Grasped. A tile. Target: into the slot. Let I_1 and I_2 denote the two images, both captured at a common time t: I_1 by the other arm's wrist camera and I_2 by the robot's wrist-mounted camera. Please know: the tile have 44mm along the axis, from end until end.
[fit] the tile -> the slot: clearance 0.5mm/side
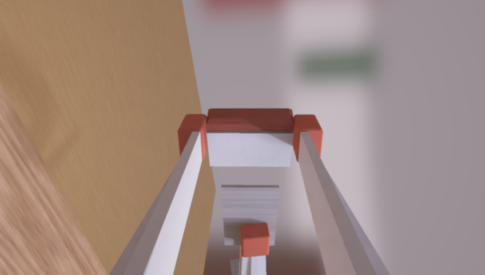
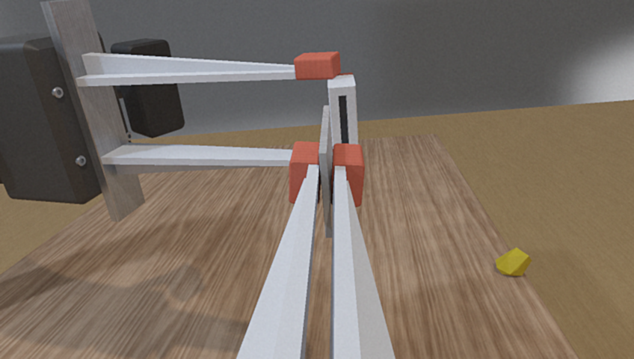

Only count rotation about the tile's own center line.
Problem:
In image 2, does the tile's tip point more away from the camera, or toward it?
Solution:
away

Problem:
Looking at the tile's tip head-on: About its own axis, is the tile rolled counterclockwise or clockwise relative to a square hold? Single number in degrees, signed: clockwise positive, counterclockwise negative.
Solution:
6

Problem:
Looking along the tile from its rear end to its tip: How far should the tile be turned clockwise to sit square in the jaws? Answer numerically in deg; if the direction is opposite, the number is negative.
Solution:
6
